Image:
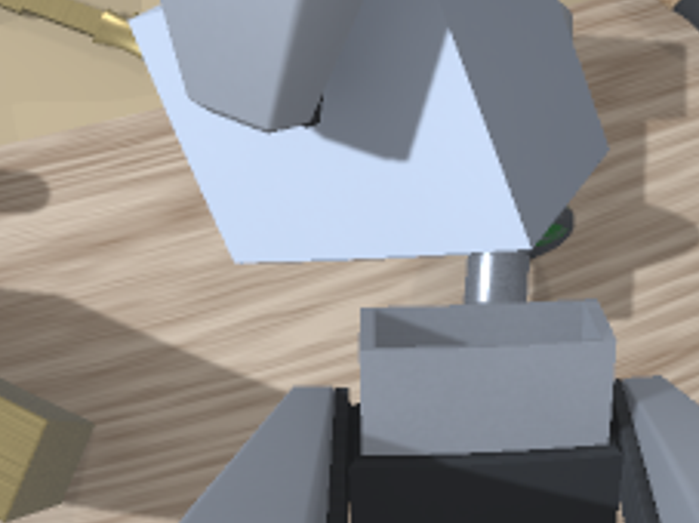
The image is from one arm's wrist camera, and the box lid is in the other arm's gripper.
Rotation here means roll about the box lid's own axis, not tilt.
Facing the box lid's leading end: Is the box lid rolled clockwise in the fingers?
no
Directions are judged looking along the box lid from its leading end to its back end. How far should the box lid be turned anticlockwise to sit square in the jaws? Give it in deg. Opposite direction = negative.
-4
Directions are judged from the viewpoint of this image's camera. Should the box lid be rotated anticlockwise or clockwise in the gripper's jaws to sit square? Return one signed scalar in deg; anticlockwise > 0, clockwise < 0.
4
